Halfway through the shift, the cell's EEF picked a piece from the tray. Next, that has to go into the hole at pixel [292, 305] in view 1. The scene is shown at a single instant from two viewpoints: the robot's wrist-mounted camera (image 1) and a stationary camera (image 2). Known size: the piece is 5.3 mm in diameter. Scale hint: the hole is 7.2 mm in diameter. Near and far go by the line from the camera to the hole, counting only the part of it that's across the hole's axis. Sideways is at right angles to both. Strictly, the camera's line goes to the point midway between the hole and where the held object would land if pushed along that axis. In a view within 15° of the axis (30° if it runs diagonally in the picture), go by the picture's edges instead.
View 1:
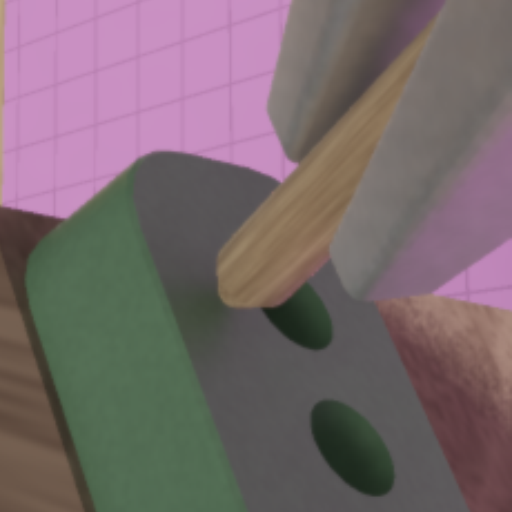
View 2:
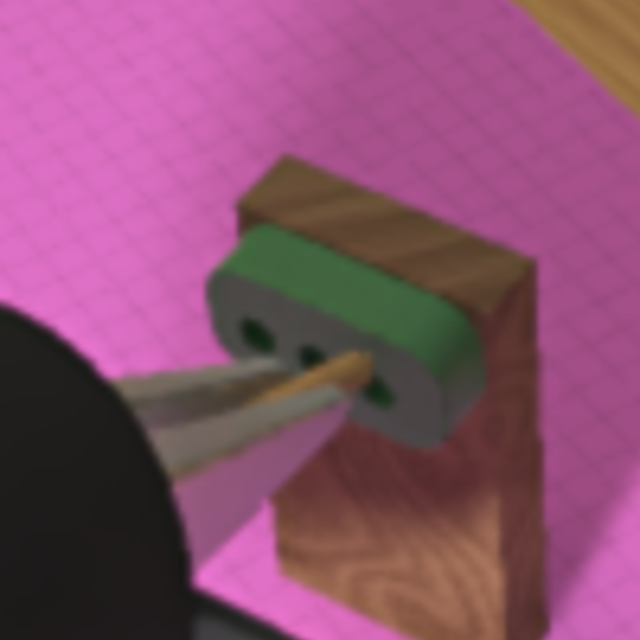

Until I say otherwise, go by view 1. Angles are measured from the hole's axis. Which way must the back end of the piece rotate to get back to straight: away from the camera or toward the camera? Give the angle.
Away from the camera, 21°

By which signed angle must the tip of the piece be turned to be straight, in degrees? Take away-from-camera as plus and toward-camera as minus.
-21°

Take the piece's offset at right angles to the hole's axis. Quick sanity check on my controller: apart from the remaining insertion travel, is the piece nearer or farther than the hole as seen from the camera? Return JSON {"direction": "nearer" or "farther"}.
{"direction": "nearer"}

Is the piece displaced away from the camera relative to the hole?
No

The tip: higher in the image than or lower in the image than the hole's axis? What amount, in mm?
2.9 mm higher

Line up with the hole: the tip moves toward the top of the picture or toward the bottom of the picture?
Down
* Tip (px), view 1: (233, 293)
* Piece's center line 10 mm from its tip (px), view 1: (306, 220)
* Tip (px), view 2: (368, 362)
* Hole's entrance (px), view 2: (375, 390)
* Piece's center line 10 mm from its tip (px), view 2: (327, 383)
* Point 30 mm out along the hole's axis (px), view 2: (261, 522)
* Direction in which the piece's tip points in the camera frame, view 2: [0.61, -0.20, 0.77]
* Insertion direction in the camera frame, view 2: [0.56, -0.55, 0.63]
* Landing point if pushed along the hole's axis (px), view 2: (370, 360)
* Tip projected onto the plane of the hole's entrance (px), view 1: (228, 298)
